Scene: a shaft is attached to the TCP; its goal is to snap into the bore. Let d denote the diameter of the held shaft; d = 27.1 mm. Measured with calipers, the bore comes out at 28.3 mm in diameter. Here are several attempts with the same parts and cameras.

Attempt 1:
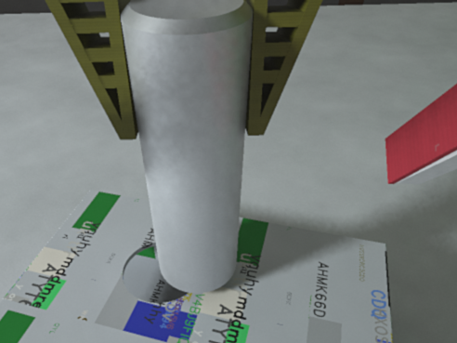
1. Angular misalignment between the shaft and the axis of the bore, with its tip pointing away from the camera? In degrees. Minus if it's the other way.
1
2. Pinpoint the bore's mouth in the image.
(161, 269)
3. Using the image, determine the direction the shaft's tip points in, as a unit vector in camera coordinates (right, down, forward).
[0.02, 0.71, 0.70]

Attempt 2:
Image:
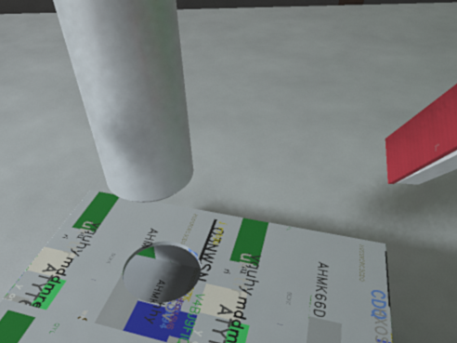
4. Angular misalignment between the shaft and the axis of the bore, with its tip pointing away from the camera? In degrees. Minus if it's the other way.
-2
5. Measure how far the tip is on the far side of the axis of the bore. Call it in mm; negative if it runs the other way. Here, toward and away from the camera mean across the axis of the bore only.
9
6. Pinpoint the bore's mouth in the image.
(161, 269)
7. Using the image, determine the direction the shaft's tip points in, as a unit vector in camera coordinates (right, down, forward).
[0.07, 0.74, 0.67]

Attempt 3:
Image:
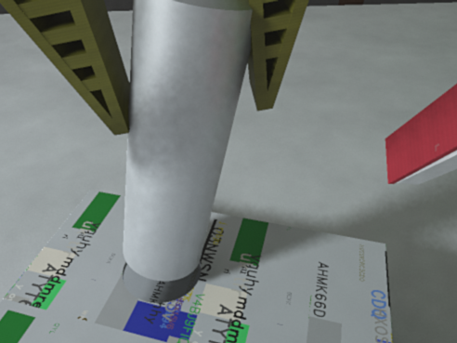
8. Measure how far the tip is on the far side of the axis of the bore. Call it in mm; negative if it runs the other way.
2
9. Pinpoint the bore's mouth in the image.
(161, 269)
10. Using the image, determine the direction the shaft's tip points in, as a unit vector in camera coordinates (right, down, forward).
[-0.16, 0.73, 0.66]

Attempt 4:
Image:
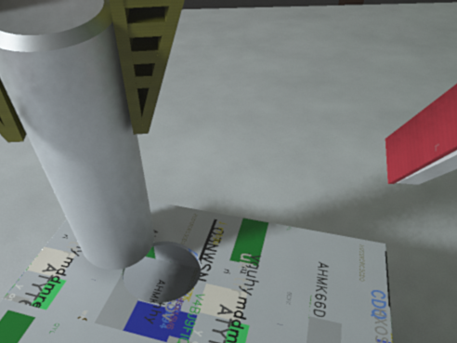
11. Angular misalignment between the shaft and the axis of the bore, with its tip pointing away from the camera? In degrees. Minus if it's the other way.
10
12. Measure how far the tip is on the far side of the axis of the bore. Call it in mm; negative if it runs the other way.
15
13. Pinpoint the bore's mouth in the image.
(161, 269)
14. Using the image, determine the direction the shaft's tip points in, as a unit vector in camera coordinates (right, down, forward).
[0.00, 0.60, 0.80]
